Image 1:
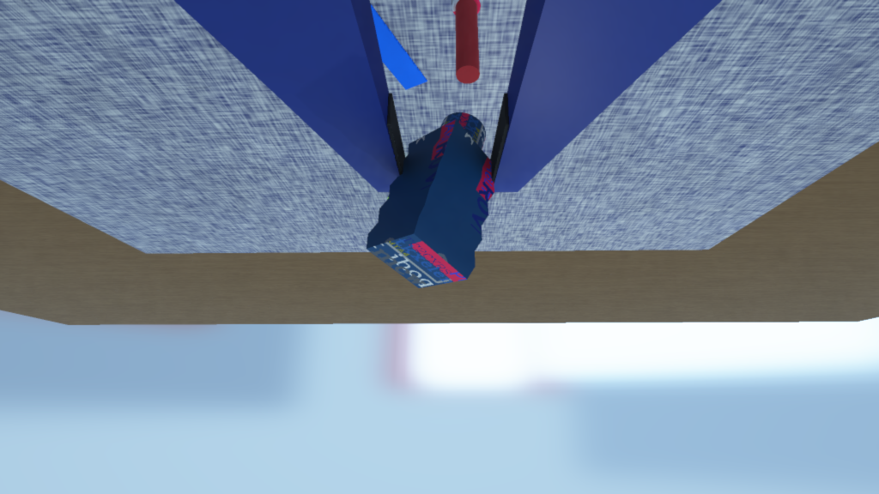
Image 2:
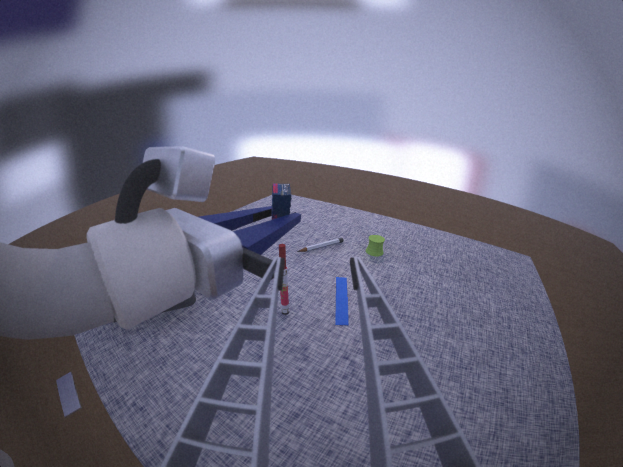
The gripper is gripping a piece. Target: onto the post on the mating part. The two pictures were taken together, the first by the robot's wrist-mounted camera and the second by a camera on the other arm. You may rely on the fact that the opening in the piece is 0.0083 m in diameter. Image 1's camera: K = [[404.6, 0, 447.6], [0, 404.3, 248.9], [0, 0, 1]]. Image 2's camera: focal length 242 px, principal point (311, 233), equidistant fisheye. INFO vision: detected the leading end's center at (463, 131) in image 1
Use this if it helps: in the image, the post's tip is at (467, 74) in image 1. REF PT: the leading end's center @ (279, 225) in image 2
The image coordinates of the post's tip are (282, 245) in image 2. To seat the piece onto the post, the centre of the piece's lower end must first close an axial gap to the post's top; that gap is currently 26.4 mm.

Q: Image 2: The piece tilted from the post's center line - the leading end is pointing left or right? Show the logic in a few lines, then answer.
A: Leading end at (279, 225)
30 mm back along its center line: (280, 202)
If it were straight, that would be at (278, 198)
The difference has a component of 2.2 px right
At about 1.02 px/mm, that's 2.2 / 1.02 = 2.2 mm
Its tail end leans asin(2.2 / 30) = 4° that way, so its leading end points left
Answer: left

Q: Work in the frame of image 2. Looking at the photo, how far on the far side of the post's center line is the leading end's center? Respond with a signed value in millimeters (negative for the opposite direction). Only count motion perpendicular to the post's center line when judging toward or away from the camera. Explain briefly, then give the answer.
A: Image 2: leading end at (279, 225), post at (282, 245)
Image 1: leading end at (463, 131), post at (467, 74)
Let g be the gap along the axis, d the offset away from image 2's camera, and s the offset to the right in image 2
s ≈ -2.0 mm
In image 2 it looks 20.3 mm out along the axis: 0.87 g + 0.49 d = 20.3
In image 1 it looks -1.6 mm across the axis (right is positive): 0.59 d - 0.81 s = -1.6
Solving: g = 26.4 mm, d = -5.5 mm
Answer: -5.5

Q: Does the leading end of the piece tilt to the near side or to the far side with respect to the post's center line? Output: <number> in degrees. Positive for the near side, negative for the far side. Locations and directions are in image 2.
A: -18
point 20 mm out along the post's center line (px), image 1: (469, 125)
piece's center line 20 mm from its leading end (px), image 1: (445, 181)
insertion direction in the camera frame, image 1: [0.00, -0.93, 0.37]
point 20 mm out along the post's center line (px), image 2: (281, 229)
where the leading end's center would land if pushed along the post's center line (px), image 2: (280, 247)
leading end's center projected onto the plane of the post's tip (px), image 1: (462, 61)

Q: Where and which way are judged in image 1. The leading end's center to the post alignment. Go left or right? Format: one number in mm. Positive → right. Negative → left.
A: 1.6

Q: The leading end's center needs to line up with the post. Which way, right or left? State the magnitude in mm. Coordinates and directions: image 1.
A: 1.6 mm right
